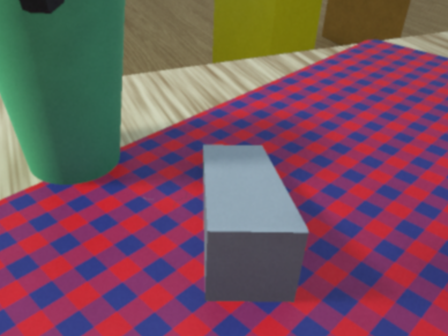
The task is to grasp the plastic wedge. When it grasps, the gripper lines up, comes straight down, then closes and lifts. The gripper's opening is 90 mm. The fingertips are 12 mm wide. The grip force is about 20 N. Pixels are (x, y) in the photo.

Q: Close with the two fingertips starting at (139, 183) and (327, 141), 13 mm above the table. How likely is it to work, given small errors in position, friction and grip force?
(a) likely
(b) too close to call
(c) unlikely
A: c
